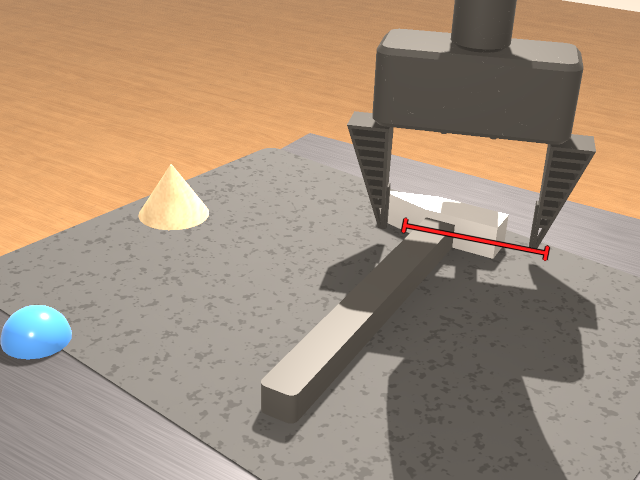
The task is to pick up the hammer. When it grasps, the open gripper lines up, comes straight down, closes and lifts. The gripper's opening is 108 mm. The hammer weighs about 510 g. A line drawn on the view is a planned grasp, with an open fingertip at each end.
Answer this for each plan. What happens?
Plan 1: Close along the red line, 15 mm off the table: It's held firmly, and lifts cleanly.
